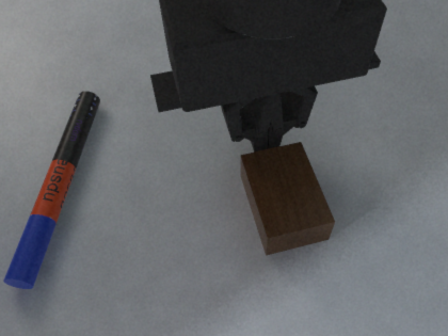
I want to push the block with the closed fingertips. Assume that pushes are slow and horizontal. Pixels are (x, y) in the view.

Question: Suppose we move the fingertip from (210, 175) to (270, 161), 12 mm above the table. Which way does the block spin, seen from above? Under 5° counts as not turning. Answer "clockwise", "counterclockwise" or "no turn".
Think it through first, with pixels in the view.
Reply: In the view, it goes mostly right.
The center of mass is at (284, 196).
The push's line passes above the center of mass.
Pushing right, above the center of mass, turns it clockwise.
Answer: clockwise
